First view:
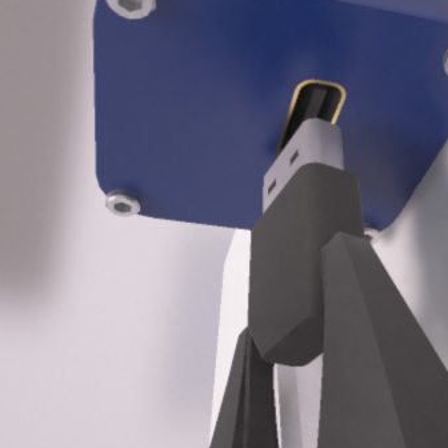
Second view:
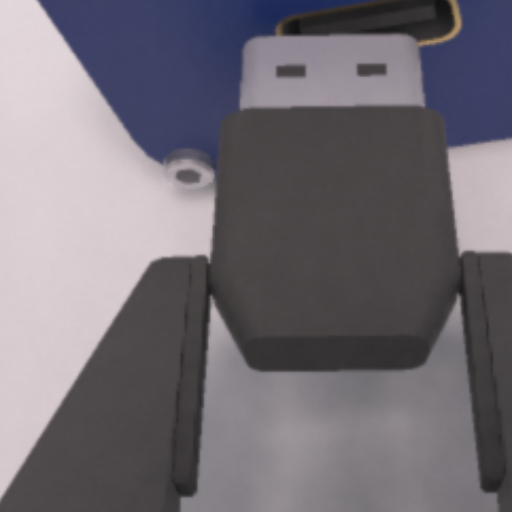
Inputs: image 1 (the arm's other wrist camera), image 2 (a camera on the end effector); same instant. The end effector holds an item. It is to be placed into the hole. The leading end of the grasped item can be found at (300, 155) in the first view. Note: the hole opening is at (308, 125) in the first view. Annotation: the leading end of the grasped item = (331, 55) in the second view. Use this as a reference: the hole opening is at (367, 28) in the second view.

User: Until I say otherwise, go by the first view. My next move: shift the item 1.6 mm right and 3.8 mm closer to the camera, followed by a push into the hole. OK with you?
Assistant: No. Twist the item 13° counterclockwise, as seen from its rear end. Then make that move, and slide it straight in.
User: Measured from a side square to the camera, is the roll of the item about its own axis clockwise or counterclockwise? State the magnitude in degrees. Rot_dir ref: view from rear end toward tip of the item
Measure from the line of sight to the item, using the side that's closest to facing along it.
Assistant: 28° clockwise
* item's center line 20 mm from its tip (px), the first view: (303, 253)
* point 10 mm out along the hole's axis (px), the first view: (310, 169)
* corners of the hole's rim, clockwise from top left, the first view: (302, 79), (345, 87), (314, 164), (276, 158)
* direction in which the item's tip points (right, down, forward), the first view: [-0.01, -0.77, 0.64]
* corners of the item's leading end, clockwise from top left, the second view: (242, 35), (419, 32), (416, 74), (247, 77)
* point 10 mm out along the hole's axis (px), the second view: (371, 98)
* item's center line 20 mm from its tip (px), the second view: (333, 211)
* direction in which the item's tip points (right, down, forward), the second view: [-0.01, -0.77, 0.64]
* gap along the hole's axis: 3.5 mm
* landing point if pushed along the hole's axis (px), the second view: (330, 31)
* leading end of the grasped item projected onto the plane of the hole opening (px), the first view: (300, 140)
